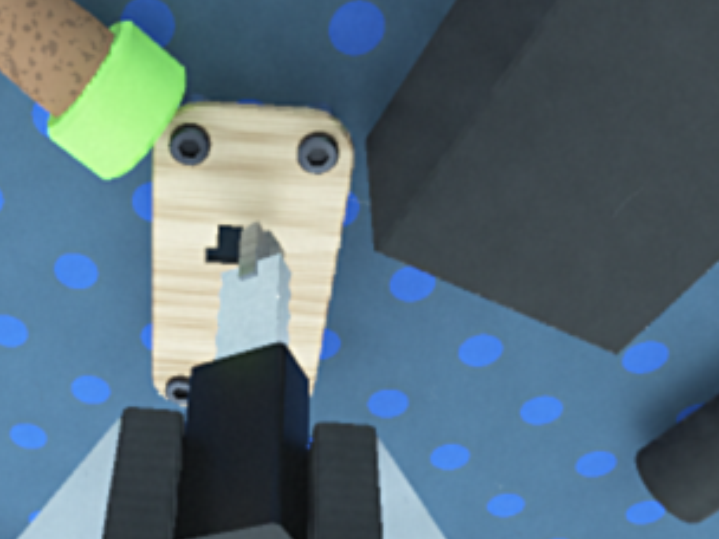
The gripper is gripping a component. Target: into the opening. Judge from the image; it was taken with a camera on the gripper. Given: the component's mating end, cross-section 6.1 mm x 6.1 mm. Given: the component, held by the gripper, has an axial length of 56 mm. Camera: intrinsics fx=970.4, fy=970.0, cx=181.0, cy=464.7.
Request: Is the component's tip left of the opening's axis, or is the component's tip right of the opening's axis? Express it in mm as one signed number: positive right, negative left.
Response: +4.4
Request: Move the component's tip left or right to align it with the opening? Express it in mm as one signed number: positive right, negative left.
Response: -4.4
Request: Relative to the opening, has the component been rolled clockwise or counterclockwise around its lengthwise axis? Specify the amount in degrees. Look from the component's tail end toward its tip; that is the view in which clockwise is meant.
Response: Counterclockwise, 29.5°
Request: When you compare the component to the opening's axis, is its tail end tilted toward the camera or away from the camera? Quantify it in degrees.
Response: Away, 6.7°
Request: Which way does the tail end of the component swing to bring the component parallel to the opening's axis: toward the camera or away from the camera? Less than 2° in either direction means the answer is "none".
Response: Toward
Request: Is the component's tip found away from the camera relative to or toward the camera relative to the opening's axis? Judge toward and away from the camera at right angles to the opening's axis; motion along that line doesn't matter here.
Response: Toward
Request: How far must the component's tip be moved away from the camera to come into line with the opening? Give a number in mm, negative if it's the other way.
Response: +4.9
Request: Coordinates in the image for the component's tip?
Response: (258, 229)
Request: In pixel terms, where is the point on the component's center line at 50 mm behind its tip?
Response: (242, 507)
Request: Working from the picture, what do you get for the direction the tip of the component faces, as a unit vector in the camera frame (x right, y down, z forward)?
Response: [0.08, -0.82, 0.56]
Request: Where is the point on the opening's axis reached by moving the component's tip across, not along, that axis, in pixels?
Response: (228, 253)
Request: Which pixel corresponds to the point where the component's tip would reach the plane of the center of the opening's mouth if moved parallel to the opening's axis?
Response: (259, 220)
